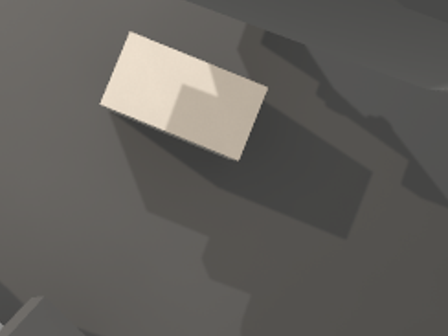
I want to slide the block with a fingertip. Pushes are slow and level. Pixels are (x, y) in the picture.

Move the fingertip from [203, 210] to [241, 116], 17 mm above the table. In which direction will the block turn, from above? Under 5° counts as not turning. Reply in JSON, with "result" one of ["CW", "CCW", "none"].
{"result": "CCW"}

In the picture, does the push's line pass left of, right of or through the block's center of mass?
Right of it

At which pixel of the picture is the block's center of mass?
[182, 99]

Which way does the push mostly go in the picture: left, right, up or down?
up
